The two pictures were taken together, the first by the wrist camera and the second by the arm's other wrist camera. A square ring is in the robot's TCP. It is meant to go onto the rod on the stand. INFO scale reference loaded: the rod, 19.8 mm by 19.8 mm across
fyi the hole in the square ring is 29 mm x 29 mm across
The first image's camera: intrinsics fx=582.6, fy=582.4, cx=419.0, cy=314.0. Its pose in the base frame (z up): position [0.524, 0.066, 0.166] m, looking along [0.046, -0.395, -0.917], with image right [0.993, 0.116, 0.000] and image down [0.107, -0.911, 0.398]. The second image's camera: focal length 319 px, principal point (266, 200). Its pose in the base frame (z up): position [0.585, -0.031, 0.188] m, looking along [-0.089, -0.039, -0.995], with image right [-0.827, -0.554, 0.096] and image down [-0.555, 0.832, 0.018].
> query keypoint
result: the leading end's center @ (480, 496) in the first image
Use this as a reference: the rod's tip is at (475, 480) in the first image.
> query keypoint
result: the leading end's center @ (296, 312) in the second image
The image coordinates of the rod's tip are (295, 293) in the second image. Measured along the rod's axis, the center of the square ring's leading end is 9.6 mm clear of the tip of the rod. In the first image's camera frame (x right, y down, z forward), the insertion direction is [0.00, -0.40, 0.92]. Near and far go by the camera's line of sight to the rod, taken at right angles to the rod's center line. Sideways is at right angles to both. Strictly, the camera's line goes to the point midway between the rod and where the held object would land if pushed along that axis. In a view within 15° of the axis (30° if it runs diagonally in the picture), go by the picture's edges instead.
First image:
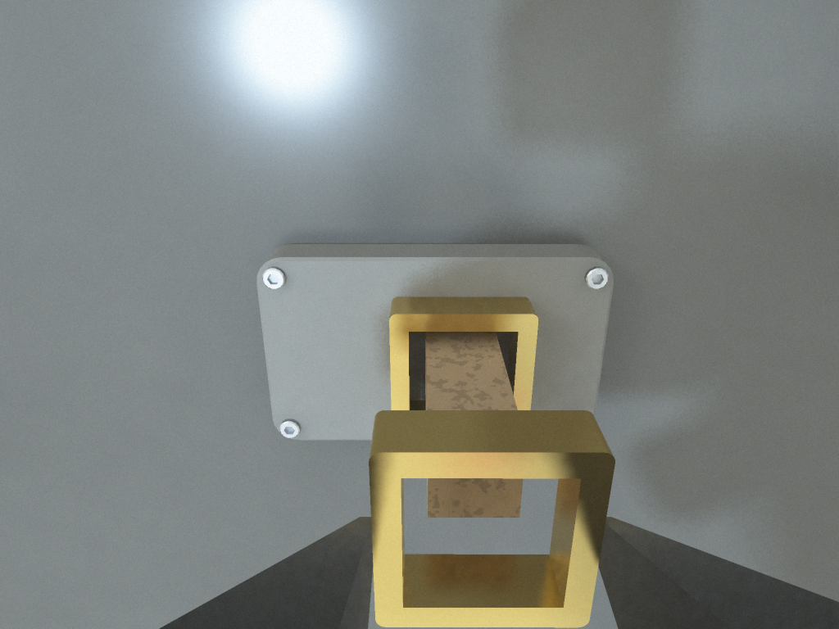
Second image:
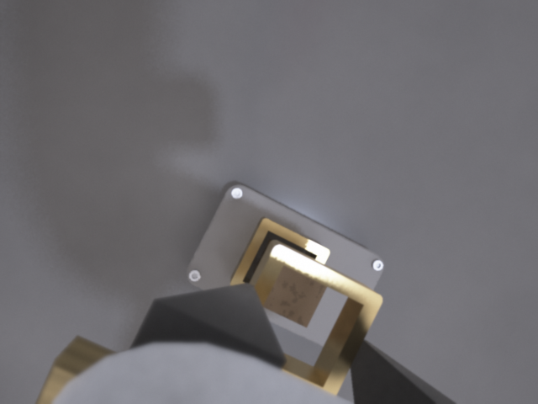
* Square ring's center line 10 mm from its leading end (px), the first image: (485, 536)
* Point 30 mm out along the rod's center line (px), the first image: (491, 603)
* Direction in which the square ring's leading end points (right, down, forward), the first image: [0.00, -0.40, 0.92]
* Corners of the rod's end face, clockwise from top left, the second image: (284, 259), (329, 281), (306, 327), (260, 306)
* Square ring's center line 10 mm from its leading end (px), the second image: (301, 323)
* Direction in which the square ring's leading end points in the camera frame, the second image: [-0.10, -0.02, 1.00]
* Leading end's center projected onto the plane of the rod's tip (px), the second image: (291, 303)
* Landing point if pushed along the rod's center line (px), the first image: (475, 465)

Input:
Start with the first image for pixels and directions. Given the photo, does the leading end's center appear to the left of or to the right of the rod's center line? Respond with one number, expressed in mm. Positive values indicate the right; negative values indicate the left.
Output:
0.5

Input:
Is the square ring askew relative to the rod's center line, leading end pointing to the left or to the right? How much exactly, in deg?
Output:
Right, 0.1 degrees

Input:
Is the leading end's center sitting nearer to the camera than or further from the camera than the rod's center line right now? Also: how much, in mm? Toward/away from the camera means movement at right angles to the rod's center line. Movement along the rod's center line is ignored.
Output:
Nearer, 3.9 mm
